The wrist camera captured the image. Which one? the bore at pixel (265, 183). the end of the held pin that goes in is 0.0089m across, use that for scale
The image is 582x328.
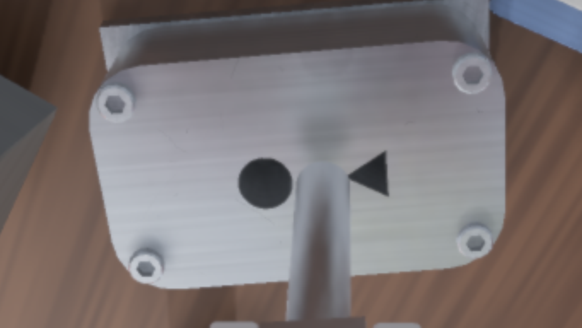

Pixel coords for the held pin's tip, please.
(323, 185)
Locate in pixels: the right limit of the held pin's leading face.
(350, 187)
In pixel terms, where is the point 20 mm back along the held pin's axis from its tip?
(320, 249)
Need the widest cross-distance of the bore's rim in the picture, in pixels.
55
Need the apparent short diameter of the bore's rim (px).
51
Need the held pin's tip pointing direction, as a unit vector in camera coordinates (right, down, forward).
[0.01, -0.59, 0.81]
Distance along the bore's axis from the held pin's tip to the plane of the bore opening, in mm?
11.0 mm
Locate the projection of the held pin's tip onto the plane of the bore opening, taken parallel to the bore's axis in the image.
(322, 161)
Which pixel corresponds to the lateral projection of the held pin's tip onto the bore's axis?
(262, 209)
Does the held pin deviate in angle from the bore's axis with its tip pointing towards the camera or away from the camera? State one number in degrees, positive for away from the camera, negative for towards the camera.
-5.8
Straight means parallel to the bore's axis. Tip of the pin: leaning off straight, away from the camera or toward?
Toward
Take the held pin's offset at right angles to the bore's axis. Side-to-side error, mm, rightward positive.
9.7 mm
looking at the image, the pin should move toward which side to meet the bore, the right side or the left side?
the left side
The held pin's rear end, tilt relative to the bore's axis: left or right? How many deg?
0.7° left
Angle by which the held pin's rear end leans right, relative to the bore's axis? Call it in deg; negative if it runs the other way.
-0.7
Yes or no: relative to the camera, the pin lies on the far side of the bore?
No
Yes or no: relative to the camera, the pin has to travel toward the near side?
No
